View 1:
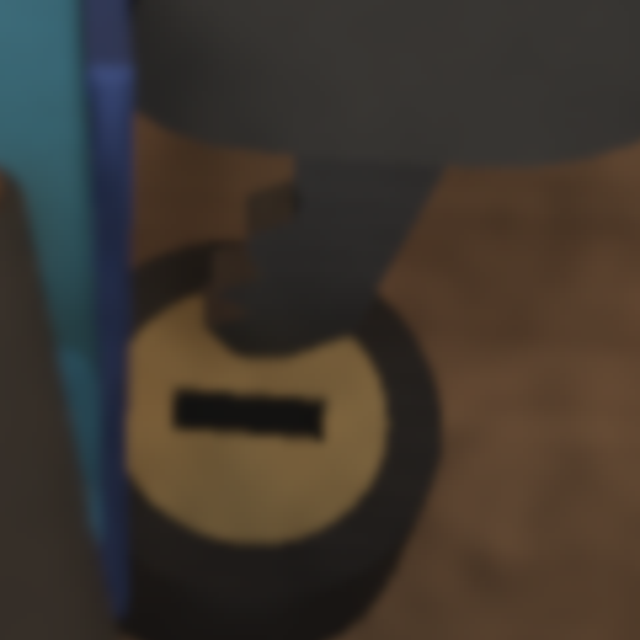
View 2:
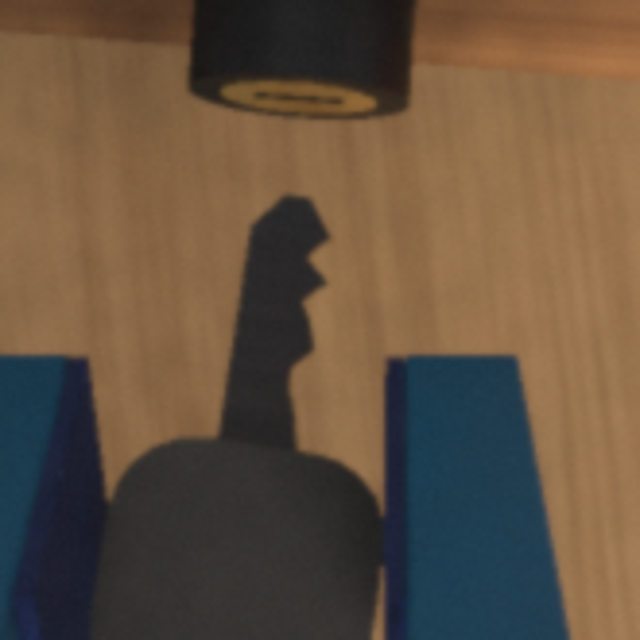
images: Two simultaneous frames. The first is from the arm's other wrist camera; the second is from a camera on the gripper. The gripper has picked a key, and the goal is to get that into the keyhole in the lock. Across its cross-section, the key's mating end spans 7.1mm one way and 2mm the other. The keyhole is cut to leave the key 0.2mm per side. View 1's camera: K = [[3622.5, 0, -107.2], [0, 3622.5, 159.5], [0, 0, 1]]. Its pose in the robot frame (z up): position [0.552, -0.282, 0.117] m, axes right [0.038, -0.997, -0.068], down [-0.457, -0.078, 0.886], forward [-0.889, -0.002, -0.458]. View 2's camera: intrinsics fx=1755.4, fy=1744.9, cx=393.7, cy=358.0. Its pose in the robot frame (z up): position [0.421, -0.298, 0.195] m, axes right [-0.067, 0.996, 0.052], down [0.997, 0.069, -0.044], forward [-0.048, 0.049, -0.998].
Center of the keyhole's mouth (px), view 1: (248, 414)
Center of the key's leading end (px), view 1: (258, 339)
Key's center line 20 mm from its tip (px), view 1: (360, 140)
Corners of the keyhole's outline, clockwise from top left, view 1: (172, 386), (326, 398), (326, 442), (170, 430)
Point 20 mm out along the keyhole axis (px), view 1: (307, 230)
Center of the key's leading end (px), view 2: (299, 197)
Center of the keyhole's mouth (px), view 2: (298, 97)
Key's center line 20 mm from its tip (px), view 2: (262, 431)
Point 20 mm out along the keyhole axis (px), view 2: (282, 332)
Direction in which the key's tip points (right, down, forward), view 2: [0.15, -0.99, 0.05]
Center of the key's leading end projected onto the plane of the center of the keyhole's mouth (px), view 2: (306, 98)
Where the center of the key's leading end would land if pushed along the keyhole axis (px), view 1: (235, 412)
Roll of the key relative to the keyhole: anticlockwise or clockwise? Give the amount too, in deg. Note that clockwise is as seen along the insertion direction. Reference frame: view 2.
3° anticlockwise
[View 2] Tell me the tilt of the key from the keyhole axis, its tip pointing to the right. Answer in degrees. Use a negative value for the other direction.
5
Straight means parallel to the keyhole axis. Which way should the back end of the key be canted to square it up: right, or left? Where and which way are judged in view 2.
It should be canted right.
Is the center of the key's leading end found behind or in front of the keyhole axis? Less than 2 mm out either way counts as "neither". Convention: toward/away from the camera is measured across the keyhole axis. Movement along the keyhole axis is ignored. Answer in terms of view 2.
neither
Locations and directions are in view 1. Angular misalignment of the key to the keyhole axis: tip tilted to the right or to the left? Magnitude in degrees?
5° left
